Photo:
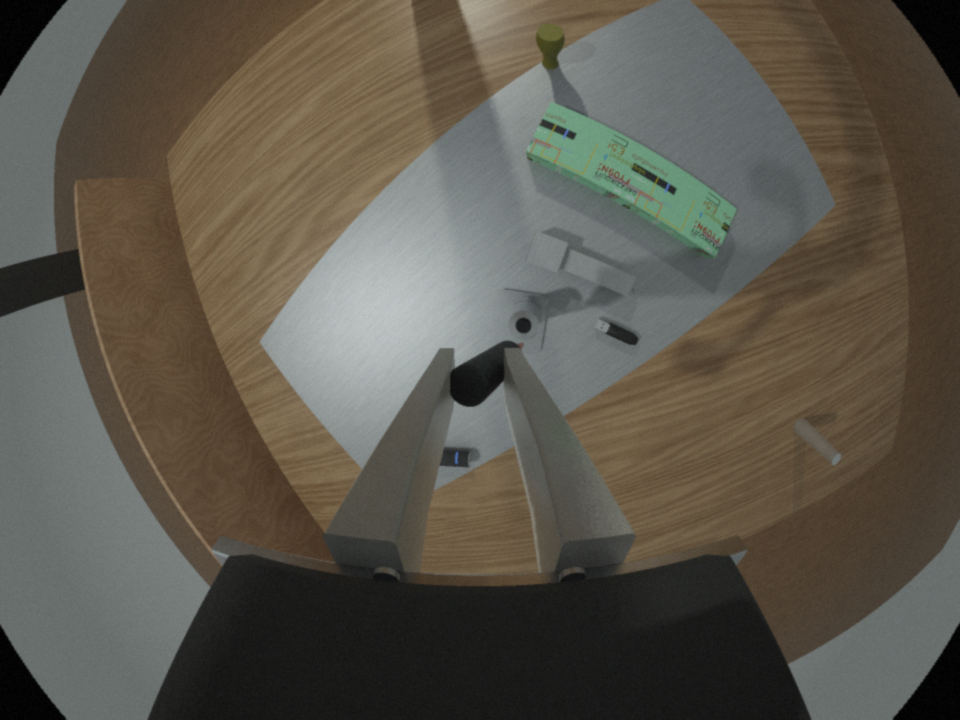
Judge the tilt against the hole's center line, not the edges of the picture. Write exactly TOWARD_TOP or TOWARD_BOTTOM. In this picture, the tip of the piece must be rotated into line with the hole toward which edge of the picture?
TOWARD_TOP
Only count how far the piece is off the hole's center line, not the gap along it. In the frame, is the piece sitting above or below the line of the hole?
Below
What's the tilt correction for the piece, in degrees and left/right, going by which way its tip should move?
8° left
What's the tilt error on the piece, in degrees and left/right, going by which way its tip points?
8° right
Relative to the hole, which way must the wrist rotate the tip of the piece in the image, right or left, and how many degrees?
Left, 8 degrees
